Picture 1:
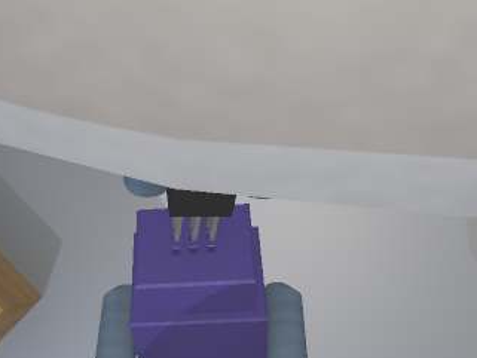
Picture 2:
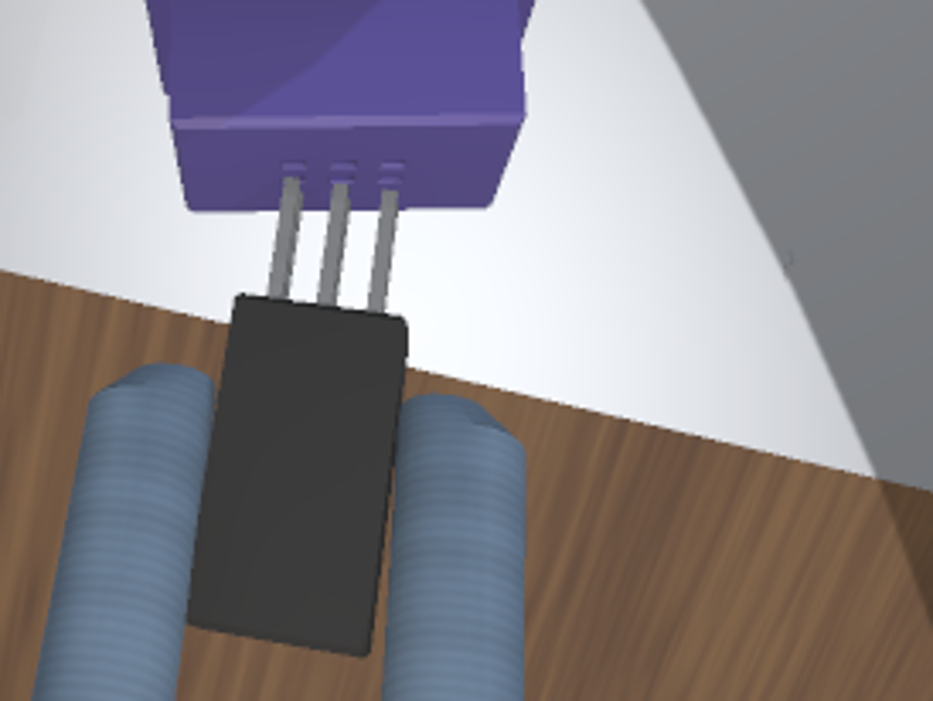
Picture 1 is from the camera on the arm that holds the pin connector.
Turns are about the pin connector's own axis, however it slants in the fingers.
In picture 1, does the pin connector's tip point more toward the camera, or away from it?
away

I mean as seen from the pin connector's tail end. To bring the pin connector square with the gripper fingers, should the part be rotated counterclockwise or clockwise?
clockwise
